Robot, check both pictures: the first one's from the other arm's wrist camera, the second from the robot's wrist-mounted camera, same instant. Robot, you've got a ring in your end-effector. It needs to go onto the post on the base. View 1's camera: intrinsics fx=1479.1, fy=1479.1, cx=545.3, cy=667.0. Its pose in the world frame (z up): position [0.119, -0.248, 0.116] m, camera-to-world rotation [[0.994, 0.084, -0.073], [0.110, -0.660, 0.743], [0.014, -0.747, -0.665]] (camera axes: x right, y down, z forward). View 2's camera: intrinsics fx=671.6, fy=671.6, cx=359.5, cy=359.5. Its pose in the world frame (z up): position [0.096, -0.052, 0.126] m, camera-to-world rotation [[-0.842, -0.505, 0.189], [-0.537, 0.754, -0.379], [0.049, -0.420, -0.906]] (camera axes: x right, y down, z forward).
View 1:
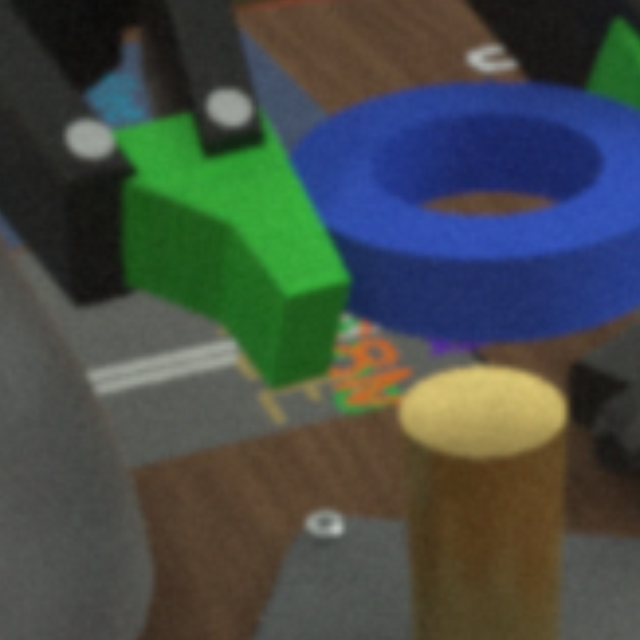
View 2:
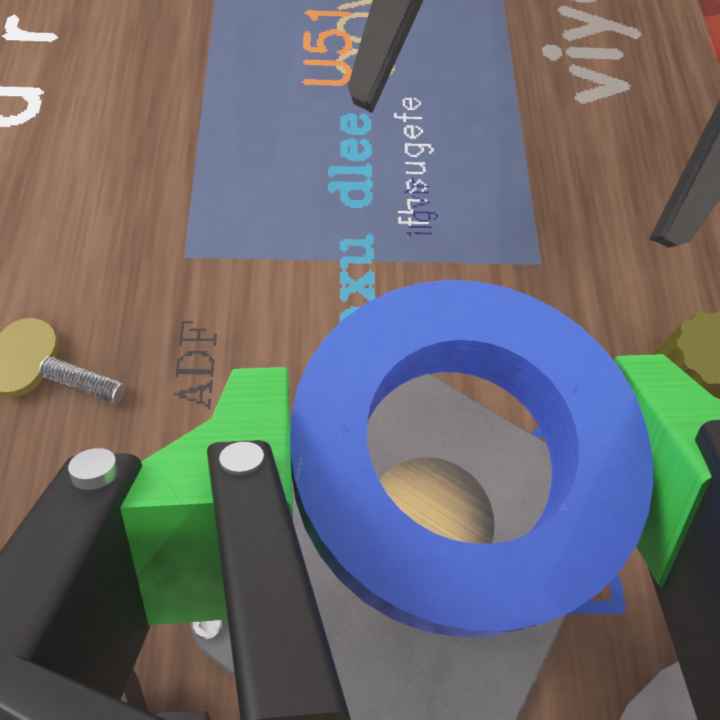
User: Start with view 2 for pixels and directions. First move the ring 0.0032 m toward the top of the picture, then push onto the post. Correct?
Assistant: Not yet. That move goes the wrong way. Shift the ring 0.0032 m toward the bottom of the picture. Then push it straight on.
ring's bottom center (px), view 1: (489, 243)
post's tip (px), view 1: (482, 410)
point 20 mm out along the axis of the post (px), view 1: (480, 270)
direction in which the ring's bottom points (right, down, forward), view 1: [0.00, 0.72, 0.69]
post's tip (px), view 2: (430, 519)
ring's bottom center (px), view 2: (456, 459)
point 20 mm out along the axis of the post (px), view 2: (450, 491)
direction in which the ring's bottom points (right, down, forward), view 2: [-0.08, 0.44, 0.89]
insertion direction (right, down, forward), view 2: [-0.05, 0.42, 0.91]
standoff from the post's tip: 0.0249 m
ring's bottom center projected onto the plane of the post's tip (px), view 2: (430, 501)
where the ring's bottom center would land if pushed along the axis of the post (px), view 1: (491, 422)

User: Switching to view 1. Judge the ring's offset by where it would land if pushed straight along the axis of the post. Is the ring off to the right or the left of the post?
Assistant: It's off to the right.

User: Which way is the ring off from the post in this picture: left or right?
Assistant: right

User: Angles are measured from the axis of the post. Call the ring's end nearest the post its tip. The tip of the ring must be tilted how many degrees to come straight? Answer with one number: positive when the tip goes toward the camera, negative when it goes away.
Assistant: +1.8°

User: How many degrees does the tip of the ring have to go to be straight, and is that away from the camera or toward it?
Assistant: 1.8°, toward the camera
